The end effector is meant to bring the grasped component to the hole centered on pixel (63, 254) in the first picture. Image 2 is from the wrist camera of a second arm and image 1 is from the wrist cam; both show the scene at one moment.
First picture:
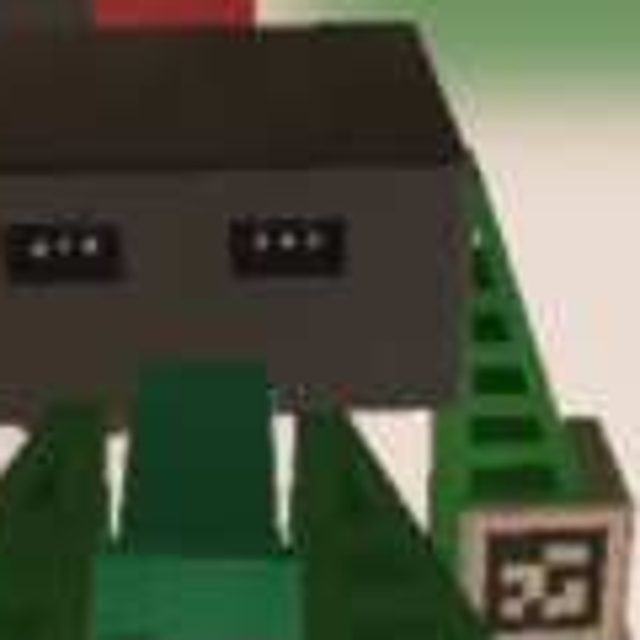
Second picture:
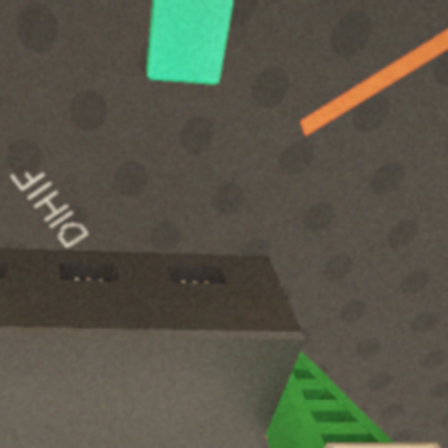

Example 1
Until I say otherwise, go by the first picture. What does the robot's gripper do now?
Twist the grasped component 4.4 degrees counterclockwise, as seen from its rear end. Move the grasped component 10.9 mm left and 3.0 mm away from the camera. Then slide it straight in.

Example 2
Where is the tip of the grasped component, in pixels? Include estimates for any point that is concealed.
[202, 389]

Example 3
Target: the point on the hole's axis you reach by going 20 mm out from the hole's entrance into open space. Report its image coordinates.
[42, 354]

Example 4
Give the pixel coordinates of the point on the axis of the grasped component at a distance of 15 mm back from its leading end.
[200, 496]

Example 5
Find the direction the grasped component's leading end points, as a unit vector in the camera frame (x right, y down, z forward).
[-0.08, -0.54, 0.84]

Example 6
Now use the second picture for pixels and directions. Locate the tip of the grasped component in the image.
[182, 76]

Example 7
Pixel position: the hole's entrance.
[88, 271]

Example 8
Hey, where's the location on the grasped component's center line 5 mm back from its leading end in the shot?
[188, 30]

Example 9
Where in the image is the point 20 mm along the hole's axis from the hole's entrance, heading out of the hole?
[92, 147]

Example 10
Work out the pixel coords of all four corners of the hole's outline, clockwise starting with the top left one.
[60, 262], [116, 264], [118, 281], [59, 279]

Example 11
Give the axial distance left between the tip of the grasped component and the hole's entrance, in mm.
29.0 mm

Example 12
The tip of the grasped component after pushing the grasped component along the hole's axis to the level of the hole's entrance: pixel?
[156, 270]

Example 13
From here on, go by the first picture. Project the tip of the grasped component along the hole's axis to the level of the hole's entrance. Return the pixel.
[204, 238]

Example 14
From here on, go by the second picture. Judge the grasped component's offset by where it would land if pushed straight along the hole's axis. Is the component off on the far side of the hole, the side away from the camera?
Yes

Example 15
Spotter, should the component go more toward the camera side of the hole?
Yes
